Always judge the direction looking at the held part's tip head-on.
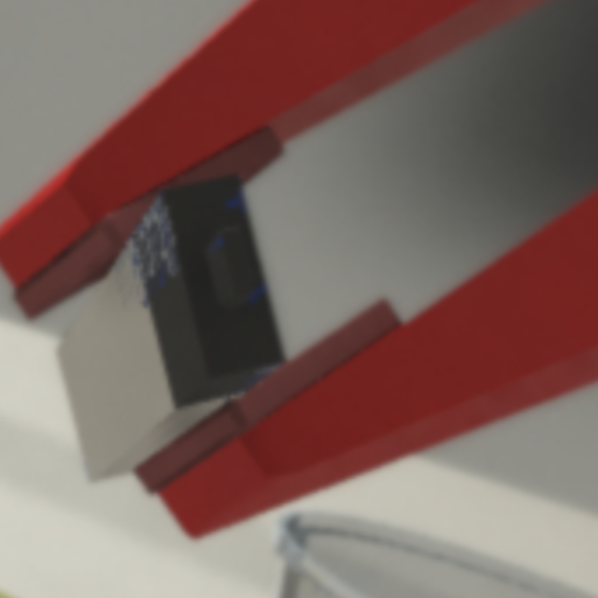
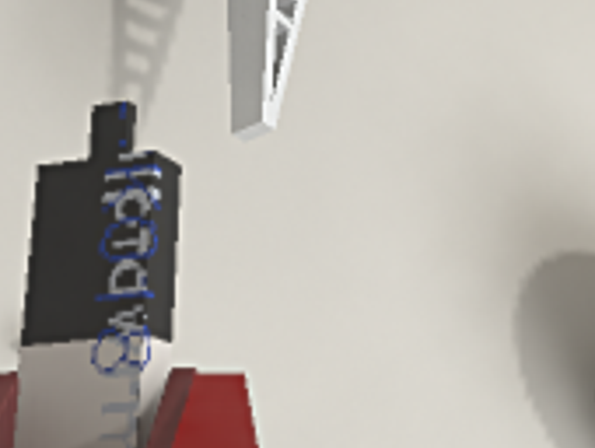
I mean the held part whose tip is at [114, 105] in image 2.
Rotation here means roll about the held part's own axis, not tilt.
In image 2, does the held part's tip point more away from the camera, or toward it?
Away

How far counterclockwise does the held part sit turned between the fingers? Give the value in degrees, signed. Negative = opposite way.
-21
